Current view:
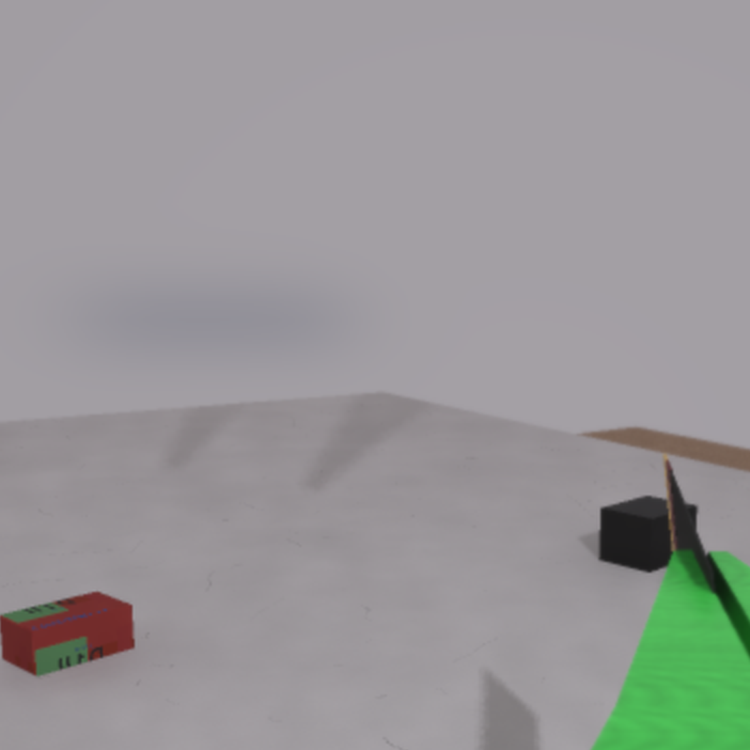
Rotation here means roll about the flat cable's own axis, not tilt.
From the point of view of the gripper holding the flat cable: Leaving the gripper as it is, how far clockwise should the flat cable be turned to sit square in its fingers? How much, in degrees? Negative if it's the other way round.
9
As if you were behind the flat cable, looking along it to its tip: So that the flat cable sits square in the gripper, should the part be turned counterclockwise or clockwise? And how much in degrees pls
clockwise, 9 degrees
